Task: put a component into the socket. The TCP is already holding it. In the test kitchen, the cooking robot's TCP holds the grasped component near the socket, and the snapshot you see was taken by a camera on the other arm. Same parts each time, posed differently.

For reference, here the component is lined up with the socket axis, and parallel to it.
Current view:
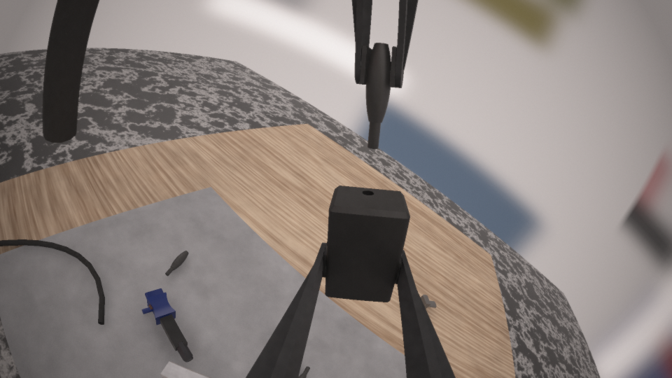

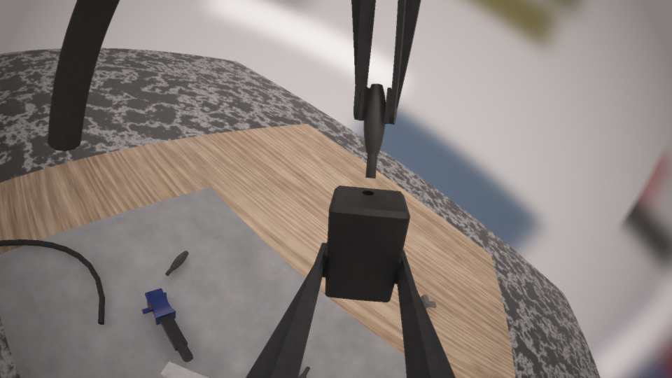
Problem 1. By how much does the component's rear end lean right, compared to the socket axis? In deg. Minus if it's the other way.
-1
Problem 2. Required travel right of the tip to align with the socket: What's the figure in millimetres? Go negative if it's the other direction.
-0.4
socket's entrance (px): (368, 192)

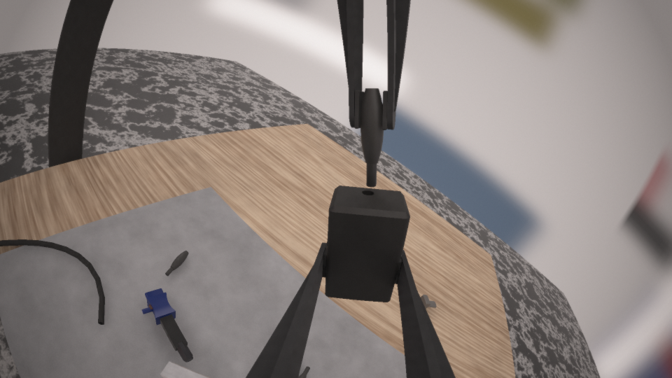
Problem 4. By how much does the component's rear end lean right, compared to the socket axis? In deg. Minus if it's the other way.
-5
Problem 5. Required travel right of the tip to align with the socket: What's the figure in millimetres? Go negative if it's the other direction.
-1.1
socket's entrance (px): (368, 192)

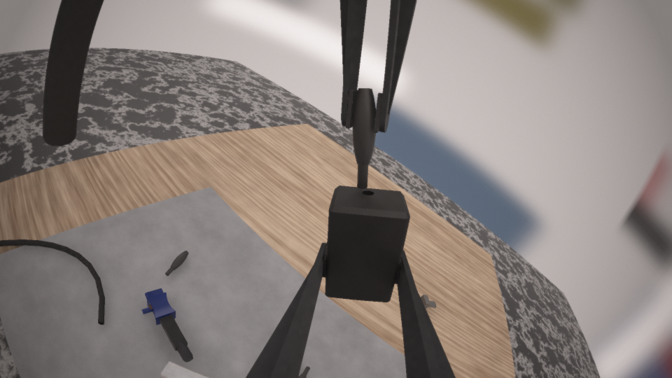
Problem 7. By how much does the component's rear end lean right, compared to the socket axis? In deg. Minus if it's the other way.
-3
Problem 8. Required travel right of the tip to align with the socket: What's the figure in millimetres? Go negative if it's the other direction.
+3.0
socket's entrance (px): (368, 192)

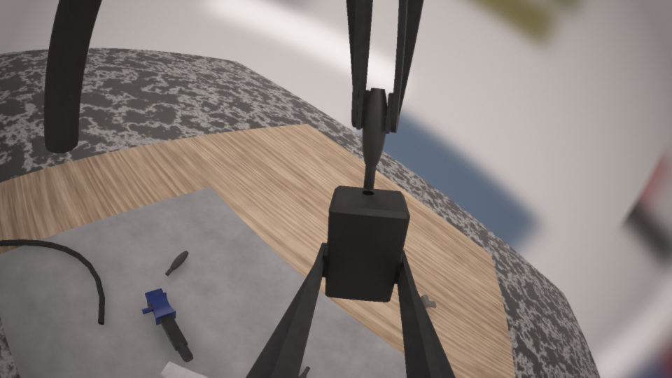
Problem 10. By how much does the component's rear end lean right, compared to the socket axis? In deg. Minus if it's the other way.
0
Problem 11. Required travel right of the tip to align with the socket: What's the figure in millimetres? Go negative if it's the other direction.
0.0
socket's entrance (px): (368, 192)

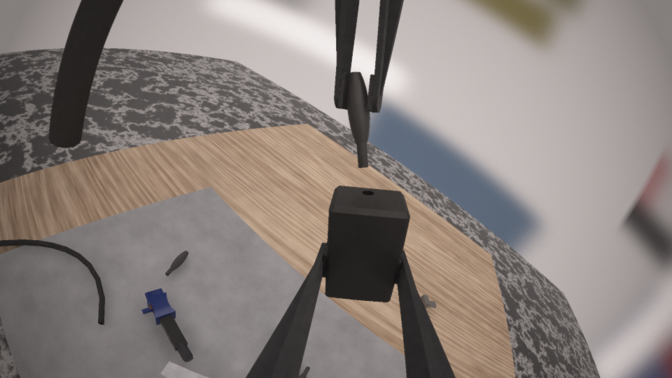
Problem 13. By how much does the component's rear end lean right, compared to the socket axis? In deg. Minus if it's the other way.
-10
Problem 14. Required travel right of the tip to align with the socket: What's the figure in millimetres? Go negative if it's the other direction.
+3.4
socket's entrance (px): (368, 192)

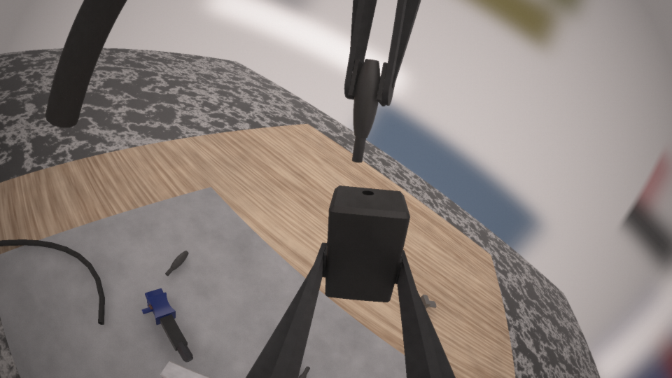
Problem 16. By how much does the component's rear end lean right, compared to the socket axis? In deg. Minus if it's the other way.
+4
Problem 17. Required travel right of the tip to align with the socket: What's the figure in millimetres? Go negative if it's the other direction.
+6.4
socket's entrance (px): (368, 192)

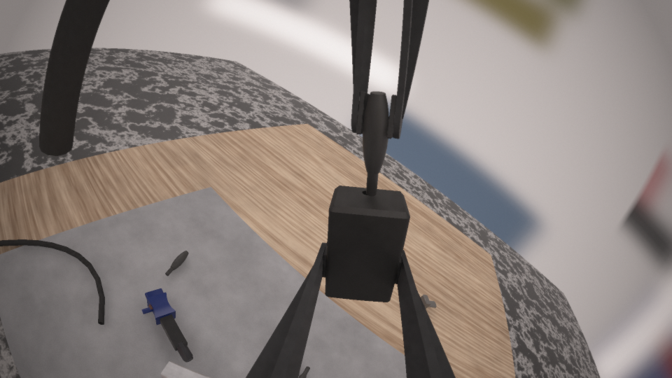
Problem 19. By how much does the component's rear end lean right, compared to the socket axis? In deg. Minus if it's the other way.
-2
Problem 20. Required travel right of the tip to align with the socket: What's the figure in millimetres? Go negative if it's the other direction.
-1.5
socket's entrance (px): (368, 192)
